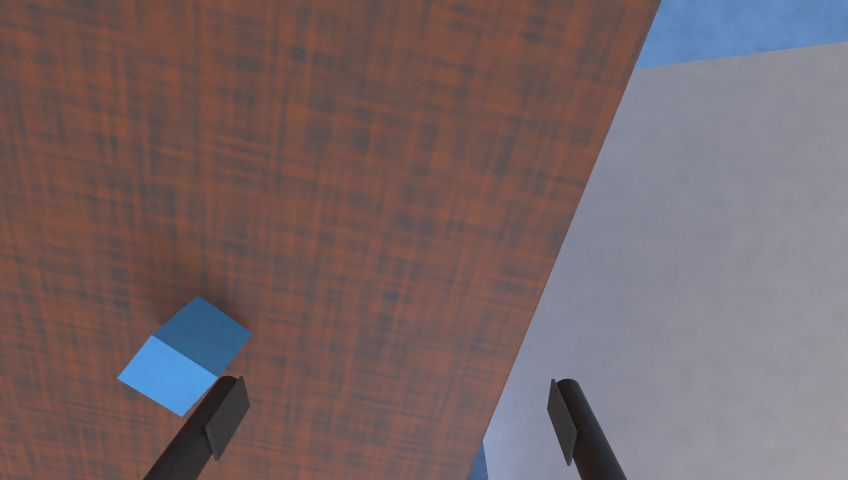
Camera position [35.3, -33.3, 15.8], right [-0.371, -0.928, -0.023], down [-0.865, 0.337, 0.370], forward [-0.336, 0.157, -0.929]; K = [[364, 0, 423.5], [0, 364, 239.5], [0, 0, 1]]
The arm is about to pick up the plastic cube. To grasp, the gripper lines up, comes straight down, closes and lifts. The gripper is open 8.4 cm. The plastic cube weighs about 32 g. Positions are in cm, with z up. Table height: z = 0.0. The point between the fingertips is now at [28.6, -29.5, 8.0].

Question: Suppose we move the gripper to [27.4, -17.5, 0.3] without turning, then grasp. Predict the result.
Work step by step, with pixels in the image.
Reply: Open fingertips: [136, 359] and [290, 360]
Their height above the table: 0.3 cm
Way in: clear.
The fingers overlap it by 3.0 cm from their tips.
They meet a corner or a slope.
That's too steep for friction to hold.
Answer: It slips out as the fingers close.

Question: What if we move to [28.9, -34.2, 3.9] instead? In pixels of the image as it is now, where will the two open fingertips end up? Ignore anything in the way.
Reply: [406, 263] and [641, 263]

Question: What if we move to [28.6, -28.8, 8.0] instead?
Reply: [224, 398] and [522, 401]
